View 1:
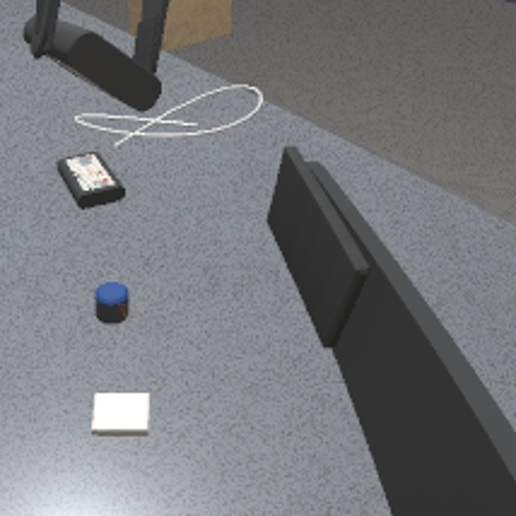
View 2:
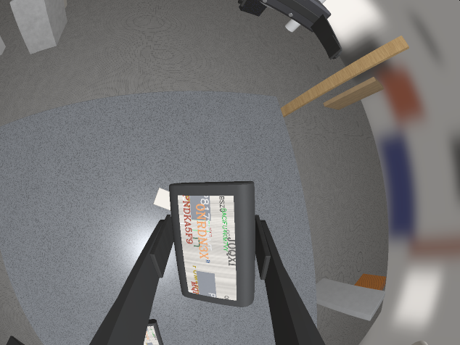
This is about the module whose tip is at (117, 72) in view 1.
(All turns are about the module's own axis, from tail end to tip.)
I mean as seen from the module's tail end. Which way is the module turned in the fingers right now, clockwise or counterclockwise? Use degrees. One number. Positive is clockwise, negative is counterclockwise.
-17
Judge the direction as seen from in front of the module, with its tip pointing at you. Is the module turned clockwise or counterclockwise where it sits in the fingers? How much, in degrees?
Clockwise, 17 deg
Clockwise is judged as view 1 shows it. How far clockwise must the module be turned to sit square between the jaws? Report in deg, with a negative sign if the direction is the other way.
-17
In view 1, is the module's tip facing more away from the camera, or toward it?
Toward
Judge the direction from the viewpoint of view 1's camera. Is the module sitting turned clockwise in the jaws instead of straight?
Yes
